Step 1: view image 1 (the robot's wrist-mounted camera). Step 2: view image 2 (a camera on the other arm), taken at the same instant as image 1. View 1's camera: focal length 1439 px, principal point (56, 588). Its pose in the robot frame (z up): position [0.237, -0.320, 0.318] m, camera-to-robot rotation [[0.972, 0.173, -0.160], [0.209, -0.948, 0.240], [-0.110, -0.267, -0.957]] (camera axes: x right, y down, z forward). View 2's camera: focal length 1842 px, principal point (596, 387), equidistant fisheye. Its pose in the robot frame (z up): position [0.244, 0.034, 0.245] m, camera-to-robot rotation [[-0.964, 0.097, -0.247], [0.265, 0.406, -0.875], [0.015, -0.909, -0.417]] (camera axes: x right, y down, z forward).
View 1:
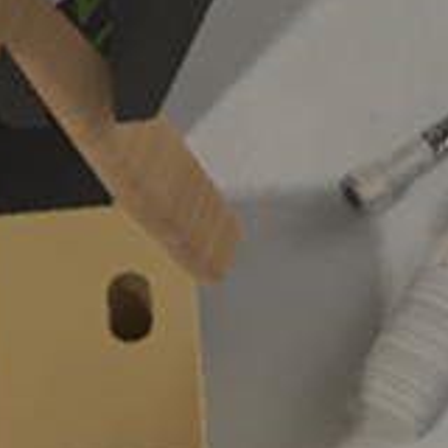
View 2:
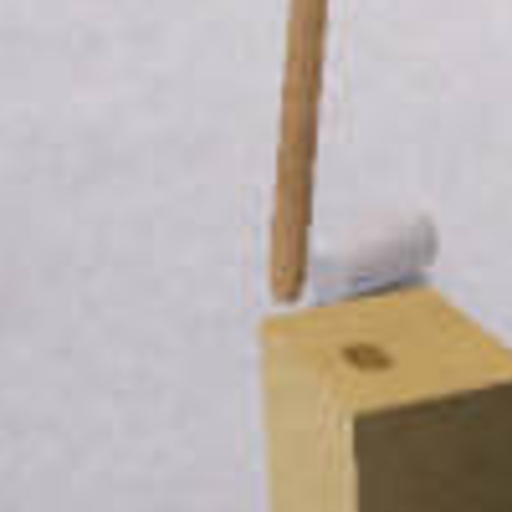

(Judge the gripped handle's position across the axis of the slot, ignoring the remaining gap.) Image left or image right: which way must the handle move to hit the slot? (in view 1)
Image left
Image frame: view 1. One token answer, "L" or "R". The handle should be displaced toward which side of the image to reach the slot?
L
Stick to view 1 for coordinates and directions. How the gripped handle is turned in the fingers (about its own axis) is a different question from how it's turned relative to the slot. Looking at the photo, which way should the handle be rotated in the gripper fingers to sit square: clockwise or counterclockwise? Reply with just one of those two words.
counterclockwise
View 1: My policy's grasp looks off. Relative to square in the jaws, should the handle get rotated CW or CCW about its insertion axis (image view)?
CCW
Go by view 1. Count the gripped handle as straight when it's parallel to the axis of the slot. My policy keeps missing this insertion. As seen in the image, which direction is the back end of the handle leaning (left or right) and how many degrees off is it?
Left, 12.3 degrees
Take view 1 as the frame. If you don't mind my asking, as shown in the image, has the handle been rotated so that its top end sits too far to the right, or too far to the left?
Its top end sits 12.3° too far to the left.
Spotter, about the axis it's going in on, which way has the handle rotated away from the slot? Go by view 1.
Clockwise
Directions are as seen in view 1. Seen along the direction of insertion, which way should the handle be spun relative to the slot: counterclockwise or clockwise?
It should be spun counterclockwise.
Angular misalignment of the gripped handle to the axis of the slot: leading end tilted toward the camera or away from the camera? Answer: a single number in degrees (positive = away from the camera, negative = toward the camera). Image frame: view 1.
13.8
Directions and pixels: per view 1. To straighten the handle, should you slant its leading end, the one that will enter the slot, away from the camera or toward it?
toward
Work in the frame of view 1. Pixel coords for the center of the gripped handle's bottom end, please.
(222, 256)
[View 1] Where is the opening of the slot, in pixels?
(129, 307)
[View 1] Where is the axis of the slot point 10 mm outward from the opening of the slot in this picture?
(125, 274)
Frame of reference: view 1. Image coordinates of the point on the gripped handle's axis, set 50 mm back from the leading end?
(126, 142)
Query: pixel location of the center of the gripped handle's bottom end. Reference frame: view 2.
(286, 304)
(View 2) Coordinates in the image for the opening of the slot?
(367, 357)
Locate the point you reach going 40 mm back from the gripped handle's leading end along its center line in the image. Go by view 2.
(306, 40)
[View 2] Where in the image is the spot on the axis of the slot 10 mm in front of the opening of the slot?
(365, 298)
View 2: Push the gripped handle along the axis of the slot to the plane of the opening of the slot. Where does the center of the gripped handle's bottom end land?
(289, 374)
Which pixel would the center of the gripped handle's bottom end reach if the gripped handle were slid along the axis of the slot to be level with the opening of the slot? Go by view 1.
(222, 296)
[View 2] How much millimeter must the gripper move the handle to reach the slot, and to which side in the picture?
12 mm to the right
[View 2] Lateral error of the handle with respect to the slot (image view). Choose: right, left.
Left
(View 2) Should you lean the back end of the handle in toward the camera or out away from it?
toward
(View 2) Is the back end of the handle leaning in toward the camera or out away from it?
away
